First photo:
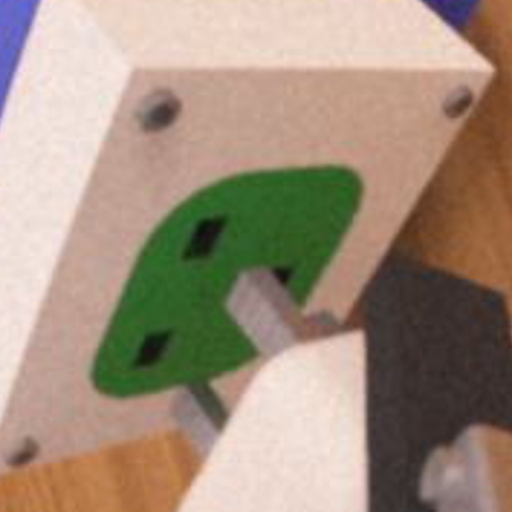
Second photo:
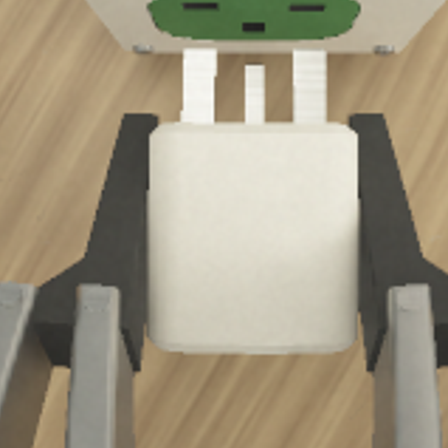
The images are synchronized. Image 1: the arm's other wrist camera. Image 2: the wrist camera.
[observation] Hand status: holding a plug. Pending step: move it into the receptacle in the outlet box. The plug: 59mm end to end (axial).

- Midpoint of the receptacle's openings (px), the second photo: (254, 19)
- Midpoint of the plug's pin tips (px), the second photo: (254, 59)
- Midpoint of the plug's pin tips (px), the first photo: (265, 329)
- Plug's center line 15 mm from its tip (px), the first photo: (325, 407)
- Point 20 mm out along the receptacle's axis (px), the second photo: (253, 110)
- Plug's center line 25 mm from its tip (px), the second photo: (253, 176)
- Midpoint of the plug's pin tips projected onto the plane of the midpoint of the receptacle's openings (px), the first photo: (232, 286)
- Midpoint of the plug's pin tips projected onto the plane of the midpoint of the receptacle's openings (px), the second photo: (254, 20)
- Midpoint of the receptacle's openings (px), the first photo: (229, 287)
